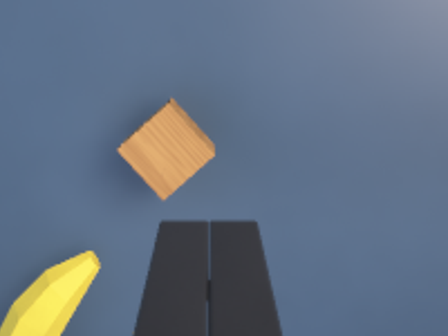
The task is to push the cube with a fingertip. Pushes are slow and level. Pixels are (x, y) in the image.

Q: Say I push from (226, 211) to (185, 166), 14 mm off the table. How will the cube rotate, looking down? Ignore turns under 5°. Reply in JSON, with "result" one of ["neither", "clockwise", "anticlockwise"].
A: {"result": "neither"}
